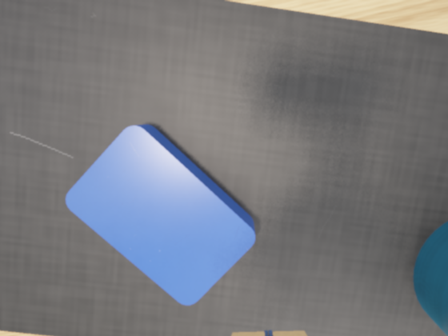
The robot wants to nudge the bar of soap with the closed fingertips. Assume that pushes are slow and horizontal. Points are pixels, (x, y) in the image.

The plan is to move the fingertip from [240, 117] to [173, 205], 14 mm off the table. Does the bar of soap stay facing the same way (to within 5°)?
Yes
